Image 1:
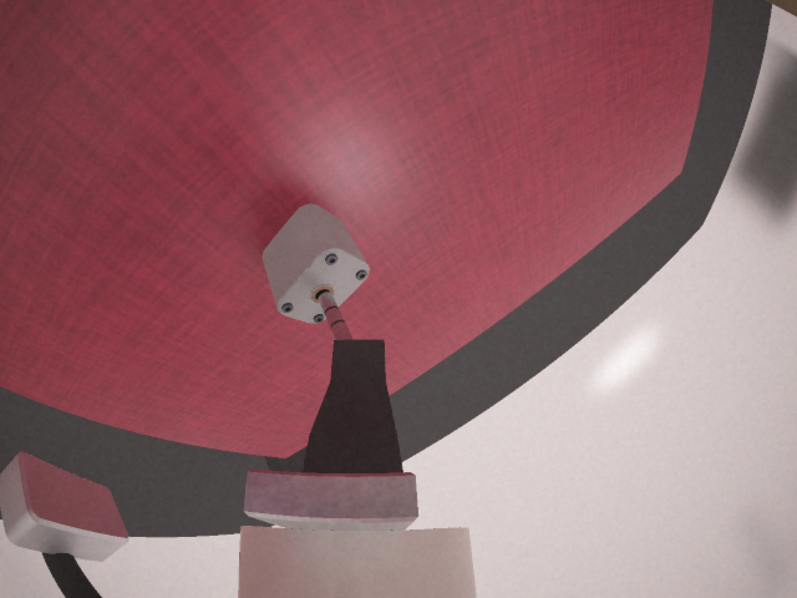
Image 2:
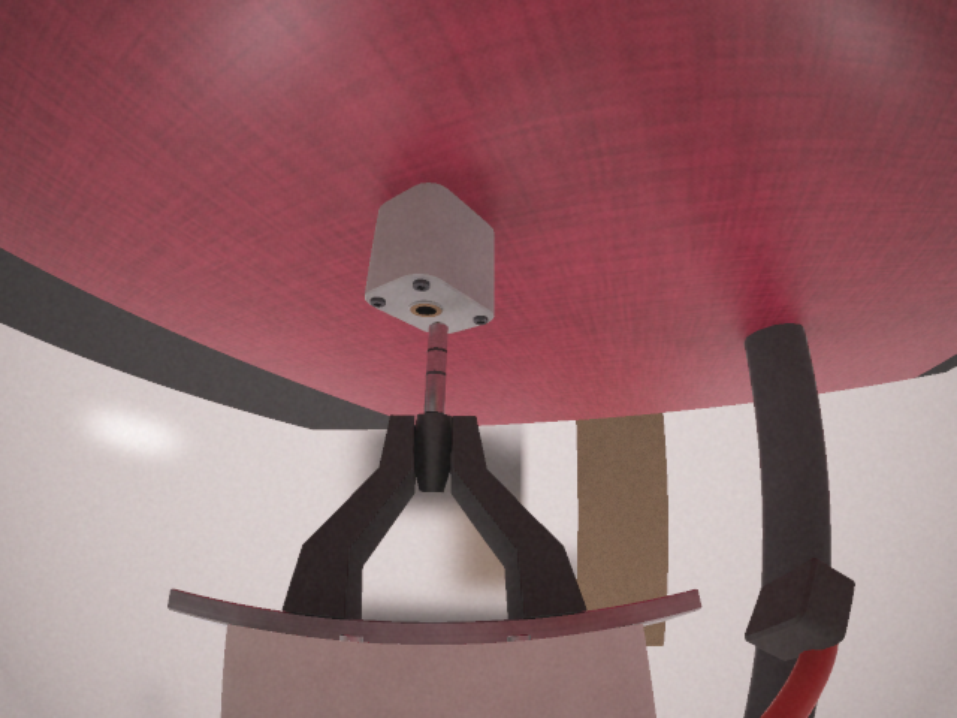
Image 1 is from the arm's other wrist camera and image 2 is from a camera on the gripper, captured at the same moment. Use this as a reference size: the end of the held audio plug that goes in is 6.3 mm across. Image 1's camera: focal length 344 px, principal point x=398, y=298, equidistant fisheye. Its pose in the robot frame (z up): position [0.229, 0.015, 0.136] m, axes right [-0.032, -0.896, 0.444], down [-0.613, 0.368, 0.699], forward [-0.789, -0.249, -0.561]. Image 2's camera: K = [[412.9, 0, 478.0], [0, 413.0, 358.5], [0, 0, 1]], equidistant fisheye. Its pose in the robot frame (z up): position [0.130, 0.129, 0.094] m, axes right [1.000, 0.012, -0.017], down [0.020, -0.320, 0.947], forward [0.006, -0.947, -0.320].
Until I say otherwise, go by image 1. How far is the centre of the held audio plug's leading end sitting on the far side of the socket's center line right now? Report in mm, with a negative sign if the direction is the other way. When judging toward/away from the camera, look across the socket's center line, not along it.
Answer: -4.4
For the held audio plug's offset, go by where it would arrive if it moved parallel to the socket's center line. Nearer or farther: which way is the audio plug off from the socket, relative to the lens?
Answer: Nearer
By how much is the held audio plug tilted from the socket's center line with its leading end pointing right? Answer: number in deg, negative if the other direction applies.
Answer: 0
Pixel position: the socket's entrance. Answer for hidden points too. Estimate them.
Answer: x=322, y=294
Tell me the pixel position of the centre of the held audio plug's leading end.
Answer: x=324, y=296
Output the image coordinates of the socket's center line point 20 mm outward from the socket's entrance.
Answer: x=338, y=329
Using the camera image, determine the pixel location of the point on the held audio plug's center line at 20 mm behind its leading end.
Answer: x=341, y=332
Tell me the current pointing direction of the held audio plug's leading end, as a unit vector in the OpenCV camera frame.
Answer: [-0.44, -0.70, 0.56]
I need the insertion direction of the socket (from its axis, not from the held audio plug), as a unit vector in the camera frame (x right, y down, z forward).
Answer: [-0.44, -0.70, 0.56]
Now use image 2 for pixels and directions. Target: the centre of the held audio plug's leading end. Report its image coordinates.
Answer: x=438, y=324
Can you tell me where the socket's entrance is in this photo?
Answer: x=426, y=310
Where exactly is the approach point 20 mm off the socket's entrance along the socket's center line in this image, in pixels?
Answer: x=422, y=369
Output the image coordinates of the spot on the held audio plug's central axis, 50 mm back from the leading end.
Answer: x=431, y=483
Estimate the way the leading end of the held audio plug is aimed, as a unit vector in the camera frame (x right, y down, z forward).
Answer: [0.02, -0.95, 0.32]
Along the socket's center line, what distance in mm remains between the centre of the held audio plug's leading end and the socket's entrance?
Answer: 4.8 mm
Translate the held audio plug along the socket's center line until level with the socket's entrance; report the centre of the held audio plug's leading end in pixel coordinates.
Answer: x=439, y=311
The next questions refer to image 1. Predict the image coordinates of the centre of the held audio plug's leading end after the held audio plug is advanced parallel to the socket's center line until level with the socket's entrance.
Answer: x=321, y=288
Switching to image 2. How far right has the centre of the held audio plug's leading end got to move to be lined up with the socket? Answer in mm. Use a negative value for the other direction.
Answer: -4.4
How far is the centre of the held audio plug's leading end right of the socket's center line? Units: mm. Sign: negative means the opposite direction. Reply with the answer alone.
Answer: 4.4
